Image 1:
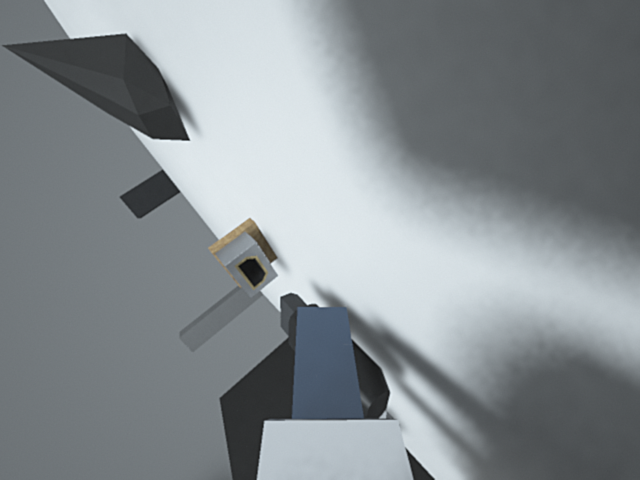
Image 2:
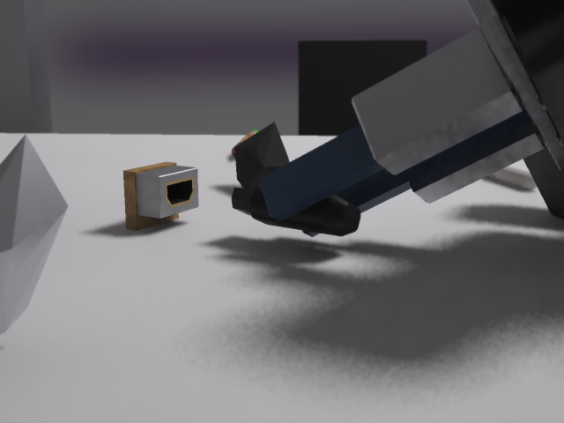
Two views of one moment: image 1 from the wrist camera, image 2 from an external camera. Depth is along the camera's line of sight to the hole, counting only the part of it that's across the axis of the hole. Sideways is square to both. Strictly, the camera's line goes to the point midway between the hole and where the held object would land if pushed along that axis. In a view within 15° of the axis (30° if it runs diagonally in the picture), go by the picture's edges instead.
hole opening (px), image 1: (253, 271)
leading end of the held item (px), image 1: (288, 308)
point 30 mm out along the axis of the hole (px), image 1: (283, 305)
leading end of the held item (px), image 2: (242, 202)
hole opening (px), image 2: (180, 192)
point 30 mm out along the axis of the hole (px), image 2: (237, 199)
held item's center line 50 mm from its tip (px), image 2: (348, 217)
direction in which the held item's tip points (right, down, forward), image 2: [-0.82, -0.12, 0.56]
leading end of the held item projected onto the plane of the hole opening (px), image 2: (180, 194)
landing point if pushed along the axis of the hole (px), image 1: (254, 270)

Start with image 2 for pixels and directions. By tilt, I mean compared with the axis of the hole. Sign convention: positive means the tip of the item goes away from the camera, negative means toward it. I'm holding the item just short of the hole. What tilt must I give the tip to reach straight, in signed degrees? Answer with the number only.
-3

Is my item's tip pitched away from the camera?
Yes.

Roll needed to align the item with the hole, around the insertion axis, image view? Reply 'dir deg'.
ccw 26

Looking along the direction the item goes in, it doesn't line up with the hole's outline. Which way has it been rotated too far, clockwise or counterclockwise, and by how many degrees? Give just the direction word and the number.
clockwise 26

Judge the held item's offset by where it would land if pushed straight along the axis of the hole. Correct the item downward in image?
No

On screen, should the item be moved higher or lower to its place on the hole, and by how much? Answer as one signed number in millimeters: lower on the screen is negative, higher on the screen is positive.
+0.8 mm
